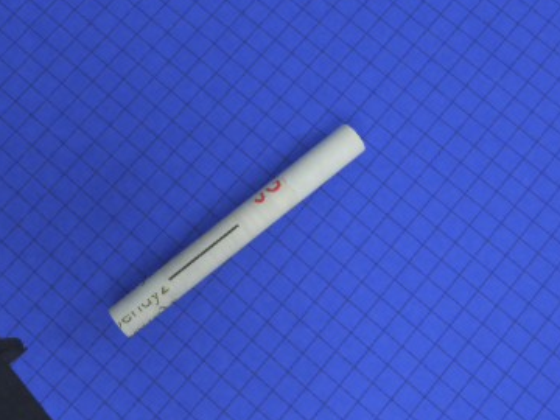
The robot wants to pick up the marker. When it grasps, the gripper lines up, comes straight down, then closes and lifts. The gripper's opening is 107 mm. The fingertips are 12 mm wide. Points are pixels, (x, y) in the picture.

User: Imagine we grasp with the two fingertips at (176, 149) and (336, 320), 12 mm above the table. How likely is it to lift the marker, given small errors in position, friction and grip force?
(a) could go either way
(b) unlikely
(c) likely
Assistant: a
